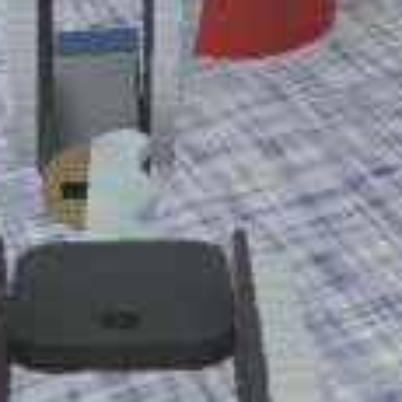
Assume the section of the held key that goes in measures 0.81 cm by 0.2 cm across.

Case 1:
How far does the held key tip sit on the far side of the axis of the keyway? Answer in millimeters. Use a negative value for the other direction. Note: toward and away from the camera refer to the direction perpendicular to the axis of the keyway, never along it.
-9.5
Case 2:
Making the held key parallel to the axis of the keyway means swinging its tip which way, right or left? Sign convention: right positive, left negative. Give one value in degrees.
-1.0
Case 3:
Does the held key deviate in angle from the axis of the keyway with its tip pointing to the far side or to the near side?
far side
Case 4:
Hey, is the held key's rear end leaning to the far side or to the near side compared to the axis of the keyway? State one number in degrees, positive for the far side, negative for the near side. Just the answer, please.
-7.2
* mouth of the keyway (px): (93, 189)
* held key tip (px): (124, 137)
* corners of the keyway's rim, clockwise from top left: (59, 182), (125, 178), (127, 196), (61, 200)
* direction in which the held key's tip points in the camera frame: [0.01, -0.40, 0.92]
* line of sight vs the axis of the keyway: 30.8 degrees
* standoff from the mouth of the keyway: 2.9 mm
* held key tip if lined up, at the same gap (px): (93, 200)
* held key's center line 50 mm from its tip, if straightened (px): (128, 383)
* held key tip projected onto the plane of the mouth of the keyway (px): (124, 126)
